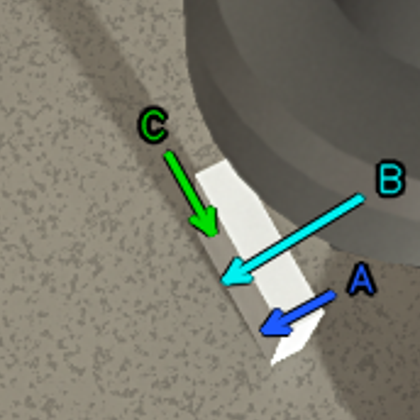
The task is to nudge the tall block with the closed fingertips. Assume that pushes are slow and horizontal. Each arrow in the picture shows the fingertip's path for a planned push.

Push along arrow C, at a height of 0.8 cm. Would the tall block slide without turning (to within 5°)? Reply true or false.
true
